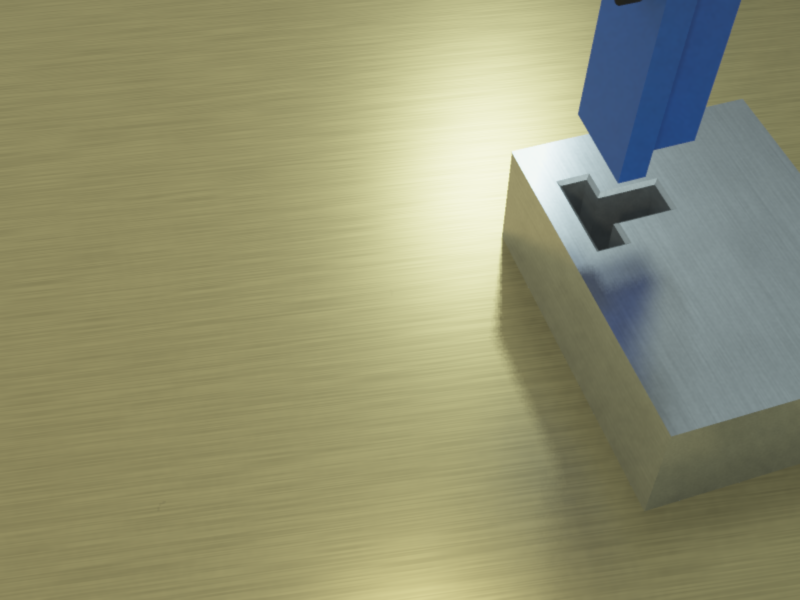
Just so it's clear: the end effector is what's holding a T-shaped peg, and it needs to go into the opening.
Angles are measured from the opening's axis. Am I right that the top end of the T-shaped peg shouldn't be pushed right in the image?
Yes
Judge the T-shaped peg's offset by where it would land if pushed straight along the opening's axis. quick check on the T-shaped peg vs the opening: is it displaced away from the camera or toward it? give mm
toward the camera, 1.6 mm
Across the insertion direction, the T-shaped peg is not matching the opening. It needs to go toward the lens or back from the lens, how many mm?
Back from the lens, 1.6 mm.
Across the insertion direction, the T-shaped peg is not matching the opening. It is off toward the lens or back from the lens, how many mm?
Toward the lens, 1.6 mm.
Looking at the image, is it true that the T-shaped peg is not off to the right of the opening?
No
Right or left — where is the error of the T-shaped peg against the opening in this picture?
Right
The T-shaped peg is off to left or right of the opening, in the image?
Right
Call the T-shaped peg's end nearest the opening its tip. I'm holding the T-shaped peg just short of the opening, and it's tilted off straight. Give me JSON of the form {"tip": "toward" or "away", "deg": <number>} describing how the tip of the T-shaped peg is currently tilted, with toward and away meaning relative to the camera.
{"tip": "away", "deg": 3}
